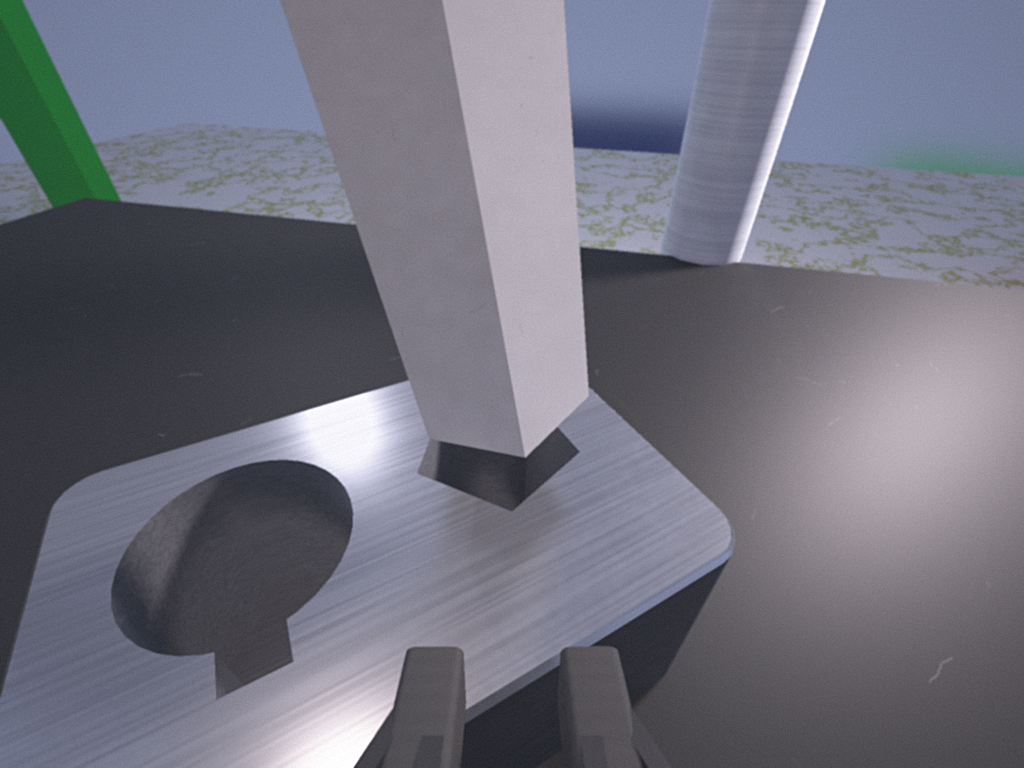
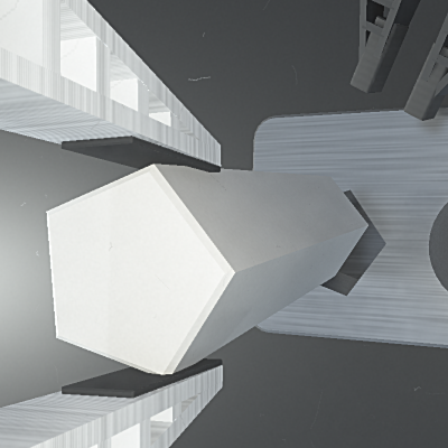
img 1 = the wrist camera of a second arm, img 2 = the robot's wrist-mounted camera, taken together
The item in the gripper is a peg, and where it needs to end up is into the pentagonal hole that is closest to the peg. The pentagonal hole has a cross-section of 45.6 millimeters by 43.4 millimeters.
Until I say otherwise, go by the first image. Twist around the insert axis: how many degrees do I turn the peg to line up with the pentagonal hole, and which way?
3°, clockwise
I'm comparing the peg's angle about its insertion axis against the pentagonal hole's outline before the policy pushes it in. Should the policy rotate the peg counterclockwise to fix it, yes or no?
No.
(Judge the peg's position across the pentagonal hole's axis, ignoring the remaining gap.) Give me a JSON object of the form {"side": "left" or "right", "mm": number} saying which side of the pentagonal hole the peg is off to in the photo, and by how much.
{"side": "right", "mm": 2.4}
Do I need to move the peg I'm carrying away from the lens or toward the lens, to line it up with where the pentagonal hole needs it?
I need to move it away from the lens.
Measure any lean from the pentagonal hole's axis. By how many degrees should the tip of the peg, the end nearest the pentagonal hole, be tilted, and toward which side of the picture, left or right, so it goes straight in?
9° to the left
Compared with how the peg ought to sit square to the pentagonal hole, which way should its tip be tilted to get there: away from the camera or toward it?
Away from the camera
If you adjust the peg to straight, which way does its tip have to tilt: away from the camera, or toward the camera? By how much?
Away from the camera, 3 degrees
